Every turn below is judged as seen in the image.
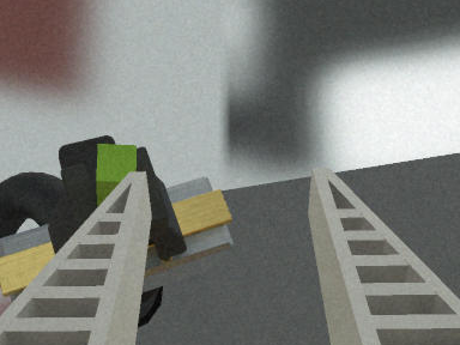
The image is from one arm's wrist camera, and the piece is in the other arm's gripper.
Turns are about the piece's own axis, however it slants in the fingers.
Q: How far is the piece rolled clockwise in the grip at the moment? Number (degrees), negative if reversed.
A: 19.0

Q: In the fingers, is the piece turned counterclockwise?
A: no
